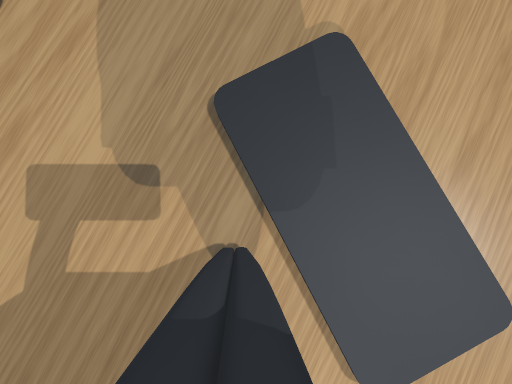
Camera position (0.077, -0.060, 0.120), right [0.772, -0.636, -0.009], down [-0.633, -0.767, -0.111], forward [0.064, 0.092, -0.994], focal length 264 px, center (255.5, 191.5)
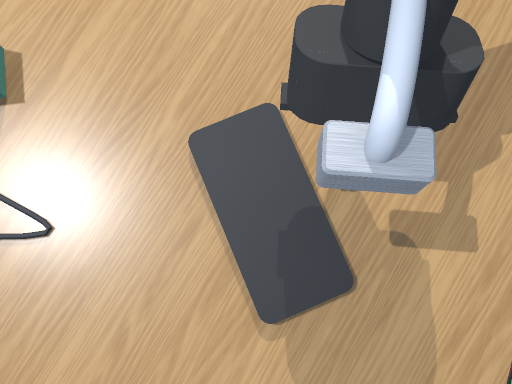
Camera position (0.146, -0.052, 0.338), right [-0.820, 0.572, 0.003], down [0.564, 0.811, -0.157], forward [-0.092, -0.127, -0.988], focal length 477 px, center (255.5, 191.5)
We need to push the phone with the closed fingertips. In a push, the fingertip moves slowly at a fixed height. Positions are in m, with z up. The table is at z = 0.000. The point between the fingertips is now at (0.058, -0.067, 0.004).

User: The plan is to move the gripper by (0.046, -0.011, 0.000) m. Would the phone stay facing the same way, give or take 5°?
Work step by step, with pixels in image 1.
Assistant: The push goes from (235, 263) to (333, 215).
In image 1, it goes mostly right.
The center of mass is at (352, 201).
The push's line passes through the center of mass.
Pushing right, through the center of mass, slides it with almost no turn.
Answer: Yes

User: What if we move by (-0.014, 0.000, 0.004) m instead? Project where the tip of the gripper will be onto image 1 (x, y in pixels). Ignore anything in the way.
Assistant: (208, 286)
